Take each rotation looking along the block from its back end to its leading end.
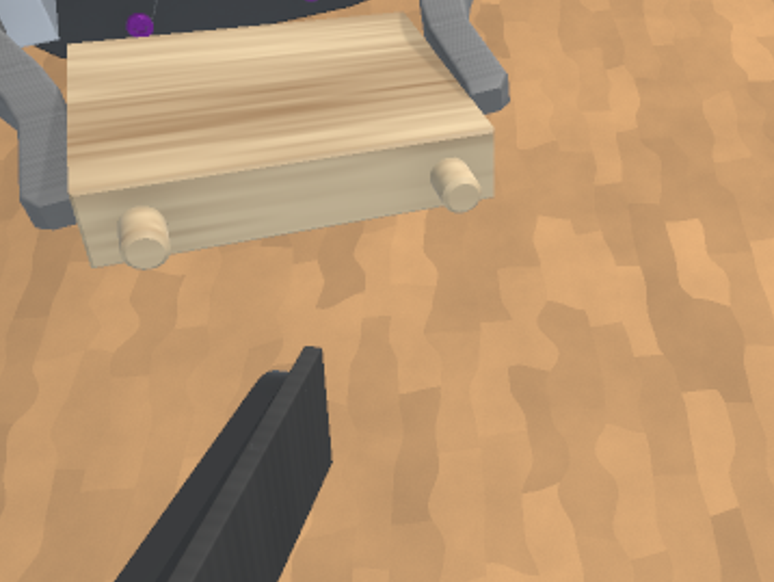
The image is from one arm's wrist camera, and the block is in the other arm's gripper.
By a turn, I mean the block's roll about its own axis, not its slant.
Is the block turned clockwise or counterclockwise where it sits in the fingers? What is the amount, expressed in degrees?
Counterclockwise, 7°
